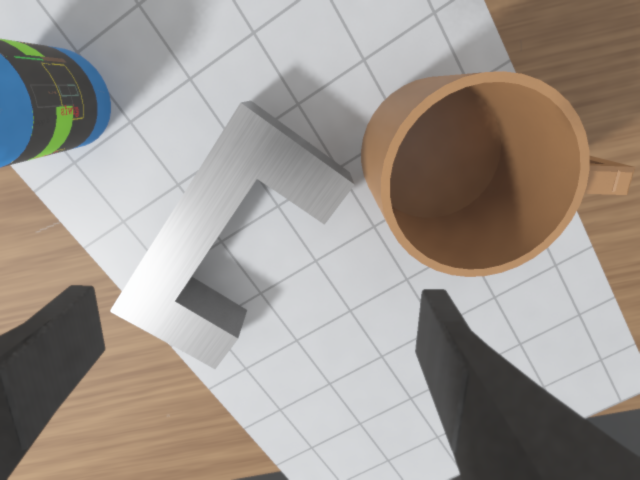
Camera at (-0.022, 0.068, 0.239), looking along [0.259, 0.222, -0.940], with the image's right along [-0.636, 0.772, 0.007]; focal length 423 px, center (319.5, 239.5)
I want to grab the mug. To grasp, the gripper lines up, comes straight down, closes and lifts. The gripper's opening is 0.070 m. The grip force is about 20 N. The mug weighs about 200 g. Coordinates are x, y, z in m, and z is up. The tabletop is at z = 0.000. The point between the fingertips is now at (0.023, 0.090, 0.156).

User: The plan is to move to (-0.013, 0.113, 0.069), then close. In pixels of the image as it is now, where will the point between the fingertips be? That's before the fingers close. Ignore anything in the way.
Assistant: (386, 178)

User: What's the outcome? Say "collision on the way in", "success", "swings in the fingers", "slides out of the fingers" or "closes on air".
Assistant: success

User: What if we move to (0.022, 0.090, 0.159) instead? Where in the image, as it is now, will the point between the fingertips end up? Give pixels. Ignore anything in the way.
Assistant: (262, 321)

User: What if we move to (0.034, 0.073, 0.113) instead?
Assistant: (215, 244)

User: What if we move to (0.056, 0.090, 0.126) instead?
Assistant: (209, 339)

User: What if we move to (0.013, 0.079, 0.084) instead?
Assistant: (277, 184)
